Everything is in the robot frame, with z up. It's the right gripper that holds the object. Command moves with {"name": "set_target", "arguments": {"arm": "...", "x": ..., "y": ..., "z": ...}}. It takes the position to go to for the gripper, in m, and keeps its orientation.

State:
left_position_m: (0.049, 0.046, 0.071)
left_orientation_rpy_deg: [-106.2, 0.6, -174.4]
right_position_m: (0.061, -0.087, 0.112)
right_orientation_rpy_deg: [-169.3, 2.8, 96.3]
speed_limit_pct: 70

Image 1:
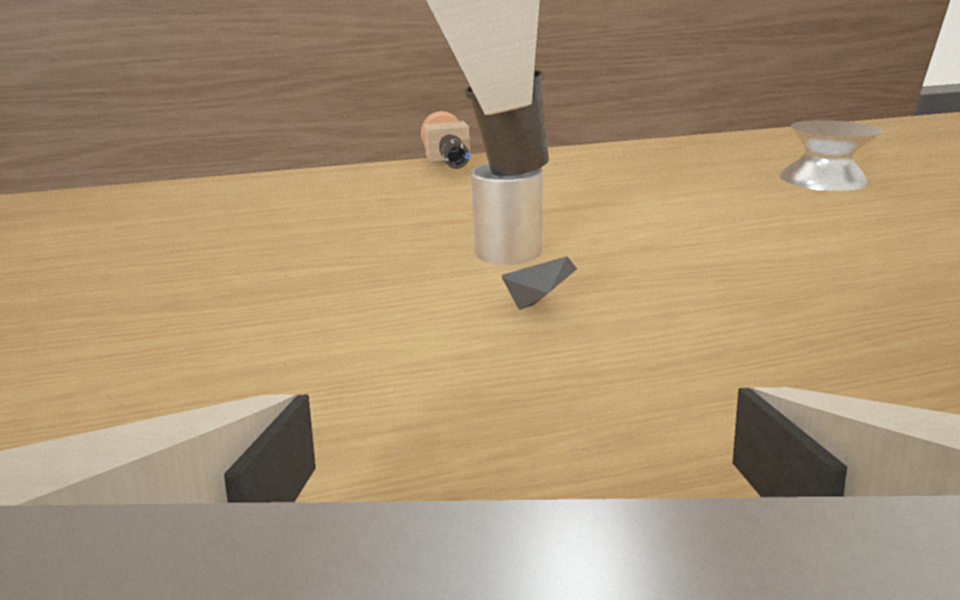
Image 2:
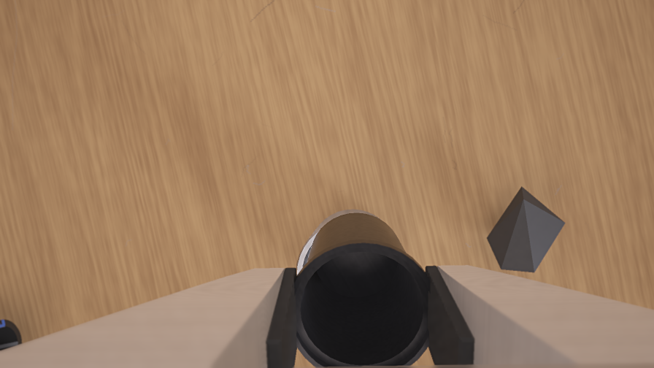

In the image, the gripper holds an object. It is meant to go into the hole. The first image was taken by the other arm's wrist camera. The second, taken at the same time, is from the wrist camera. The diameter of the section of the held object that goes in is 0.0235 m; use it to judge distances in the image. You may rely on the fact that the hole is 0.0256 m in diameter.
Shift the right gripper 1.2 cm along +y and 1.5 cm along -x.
{"name": "set_target", "arguments": {"arm": "right", "x": 0.046, "y": -0.075, "z": 0.112}}
